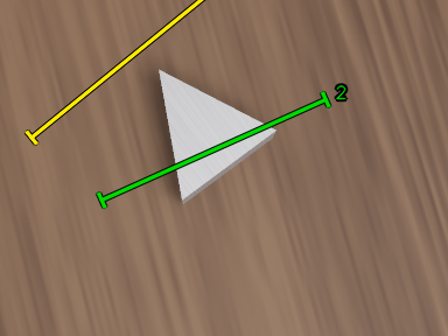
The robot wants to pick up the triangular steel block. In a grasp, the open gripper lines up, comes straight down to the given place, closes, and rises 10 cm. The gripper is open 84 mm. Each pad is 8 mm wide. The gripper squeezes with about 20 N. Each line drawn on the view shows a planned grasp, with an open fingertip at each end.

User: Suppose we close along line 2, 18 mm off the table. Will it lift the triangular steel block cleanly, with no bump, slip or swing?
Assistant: Yes
